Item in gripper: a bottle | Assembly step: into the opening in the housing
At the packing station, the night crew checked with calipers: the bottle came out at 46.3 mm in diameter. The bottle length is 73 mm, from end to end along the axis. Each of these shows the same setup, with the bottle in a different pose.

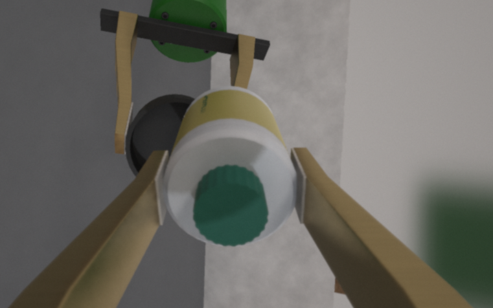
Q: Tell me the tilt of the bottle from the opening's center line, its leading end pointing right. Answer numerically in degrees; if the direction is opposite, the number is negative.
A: 9

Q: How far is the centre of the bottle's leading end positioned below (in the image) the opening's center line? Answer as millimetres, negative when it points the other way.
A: -10

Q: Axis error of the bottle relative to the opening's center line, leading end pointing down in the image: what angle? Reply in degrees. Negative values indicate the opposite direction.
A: -11

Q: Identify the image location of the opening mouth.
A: [176, 147]

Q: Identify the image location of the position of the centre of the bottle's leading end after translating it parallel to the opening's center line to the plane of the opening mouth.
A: [225, 127]

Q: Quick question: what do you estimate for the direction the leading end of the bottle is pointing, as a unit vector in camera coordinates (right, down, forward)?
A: [0.04, -0.38, 0.92]

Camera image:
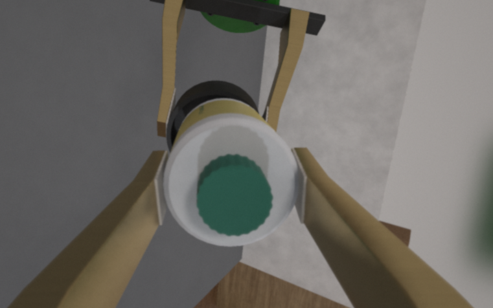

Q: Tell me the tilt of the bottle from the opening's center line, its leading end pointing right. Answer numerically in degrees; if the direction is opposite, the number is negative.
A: -3

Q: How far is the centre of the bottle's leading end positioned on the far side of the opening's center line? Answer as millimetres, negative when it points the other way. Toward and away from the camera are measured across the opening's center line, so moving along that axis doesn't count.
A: -1

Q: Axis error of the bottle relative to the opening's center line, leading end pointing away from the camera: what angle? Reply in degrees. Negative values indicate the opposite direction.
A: 9

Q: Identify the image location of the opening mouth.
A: [214, 137]

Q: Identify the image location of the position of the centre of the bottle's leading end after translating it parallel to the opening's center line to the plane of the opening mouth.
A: [223, 135]

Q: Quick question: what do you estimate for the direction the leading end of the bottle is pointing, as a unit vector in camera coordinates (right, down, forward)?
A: [-0.01, -0.22, 0.97]

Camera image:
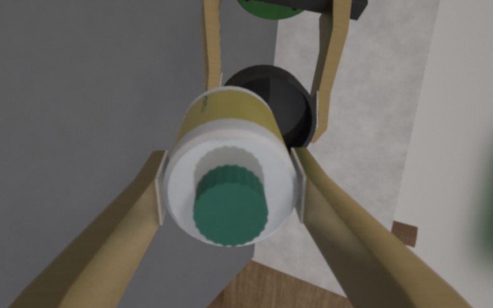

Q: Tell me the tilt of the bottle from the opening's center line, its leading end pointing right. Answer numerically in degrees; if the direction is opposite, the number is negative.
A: 0

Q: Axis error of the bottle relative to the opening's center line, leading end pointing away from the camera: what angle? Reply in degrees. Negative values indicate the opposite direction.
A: 0

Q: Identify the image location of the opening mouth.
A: [265, 123]

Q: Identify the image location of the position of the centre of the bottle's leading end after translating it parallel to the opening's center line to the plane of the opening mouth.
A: [228, 125]

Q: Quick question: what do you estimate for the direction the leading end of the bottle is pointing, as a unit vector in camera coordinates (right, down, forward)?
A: [0.04, -0.38, 0.92]

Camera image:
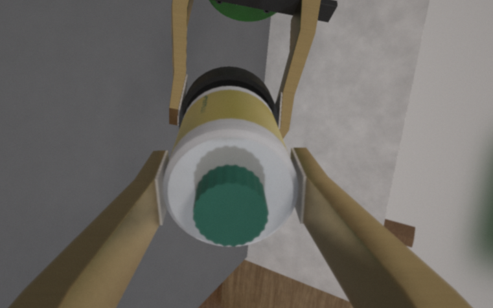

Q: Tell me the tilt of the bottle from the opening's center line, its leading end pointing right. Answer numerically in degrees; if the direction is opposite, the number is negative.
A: 0

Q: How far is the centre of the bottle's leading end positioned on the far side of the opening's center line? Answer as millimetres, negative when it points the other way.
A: 0

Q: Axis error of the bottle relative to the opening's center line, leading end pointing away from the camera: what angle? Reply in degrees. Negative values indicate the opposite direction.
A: 0

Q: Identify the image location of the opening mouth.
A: [228, 124]

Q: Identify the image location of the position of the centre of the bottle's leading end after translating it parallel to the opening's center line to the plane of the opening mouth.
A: [228, 124]

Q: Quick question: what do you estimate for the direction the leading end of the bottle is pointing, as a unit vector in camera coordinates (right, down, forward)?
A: [0.04, -0.38, 0.92]

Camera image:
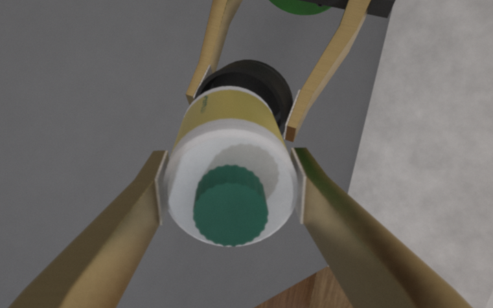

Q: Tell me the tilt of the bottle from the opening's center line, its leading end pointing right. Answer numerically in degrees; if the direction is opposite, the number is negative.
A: -20

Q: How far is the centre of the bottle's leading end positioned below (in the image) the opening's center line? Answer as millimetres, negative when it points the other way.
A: 2

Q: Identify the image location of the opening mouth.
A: [236, 115]

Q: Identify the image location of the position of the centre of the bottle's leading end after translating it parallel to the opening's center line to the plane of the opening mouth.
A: [239, 119]

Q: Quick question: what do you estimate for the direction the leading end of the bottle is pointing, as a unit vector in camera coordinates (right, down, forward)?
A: [0.04, -0.38, 0.92]

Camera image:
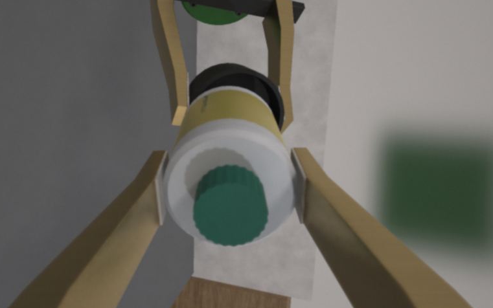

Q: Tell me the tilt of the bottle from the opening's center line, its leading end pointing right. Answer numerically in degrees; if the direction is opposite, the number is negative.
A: 14

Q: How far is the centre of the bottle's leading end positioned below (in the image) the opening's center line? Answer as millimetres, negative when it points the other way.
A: 3

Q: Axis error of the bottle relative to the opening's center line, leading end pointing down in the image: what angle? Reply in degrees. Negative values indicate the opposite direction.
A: -3

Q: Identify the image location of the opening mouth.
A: [237, 118]

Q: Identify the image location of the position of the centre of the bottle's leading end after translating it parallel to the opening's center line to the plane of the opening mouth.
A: [224, 126]

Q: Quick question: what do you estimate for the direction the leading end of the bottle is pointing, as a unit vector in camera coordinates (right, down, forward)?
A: [0.04, -0.38, 0.92]
